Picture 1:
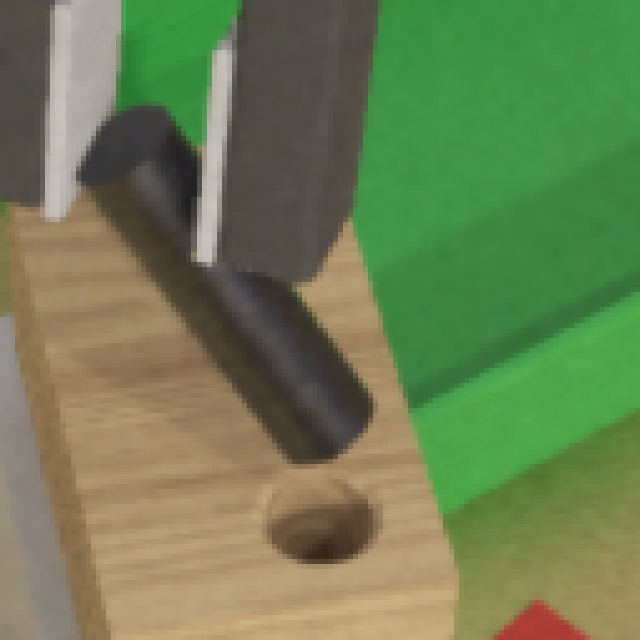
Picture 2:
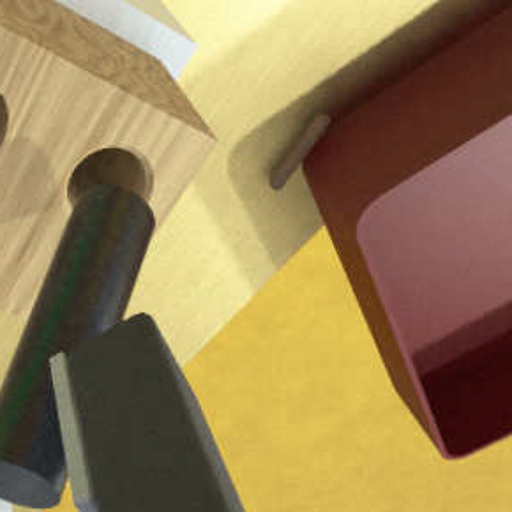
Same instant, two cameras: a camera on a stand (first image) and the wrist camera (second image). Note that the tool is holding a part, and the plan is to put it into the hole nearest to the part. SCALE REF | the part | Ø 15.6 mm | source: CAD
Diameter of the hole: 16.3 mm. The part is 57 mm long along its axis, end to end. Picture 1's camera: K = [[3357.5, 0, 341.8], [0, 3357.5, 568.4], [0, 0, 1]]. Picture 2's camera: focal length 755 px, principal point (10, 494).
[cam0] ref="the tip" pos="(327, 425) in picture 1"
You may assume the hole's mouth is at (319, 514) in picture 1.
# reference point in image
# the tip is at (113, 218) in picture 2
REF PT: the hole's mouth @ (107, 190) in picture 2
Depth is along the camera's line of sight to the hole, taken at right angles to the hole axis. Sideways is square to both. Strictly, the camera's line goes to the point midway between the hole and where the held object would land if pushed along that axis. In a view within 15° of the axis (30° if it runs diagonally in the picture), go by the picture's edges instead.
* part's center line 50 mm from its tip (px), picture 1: (148, 181)
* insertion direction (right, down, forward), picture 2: [-0.14, -0.75, 0.65]
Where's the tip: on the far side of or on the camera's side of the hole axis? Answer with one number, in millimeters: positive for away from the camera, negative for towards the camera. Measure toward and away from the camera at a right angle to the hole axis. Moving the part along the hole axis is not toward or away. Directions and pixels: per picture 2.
-4.0
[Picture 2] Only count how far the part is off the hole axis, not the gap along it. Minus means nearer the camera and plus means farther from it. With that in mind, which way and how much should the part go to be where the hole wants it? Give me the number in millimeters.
+4.0 mm
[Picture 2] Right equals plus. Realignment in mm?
1.1 mm
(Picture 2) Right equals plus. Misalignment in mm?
-1.1 mm
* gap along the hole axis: 16.0 mm
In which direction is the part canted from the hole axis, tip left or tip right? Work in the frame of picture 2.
right
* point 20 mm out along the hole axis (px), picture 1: (324, 430)
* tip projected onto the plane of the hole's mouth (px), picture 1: (322, 492)
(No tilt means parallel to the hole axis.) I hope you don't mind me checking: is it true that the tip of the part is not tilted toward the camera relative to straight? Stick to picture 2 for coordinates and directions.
No
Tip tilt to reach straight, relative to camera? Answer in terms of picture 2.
3° away from the camera.
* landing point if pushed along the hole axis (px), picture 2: (95, 176)
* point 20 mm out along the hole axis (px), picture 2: (132, 243)
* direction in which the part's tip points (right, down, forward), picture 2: [0.33, -0.87, 0.37]
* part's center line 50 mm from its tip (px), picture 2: (27, 447)
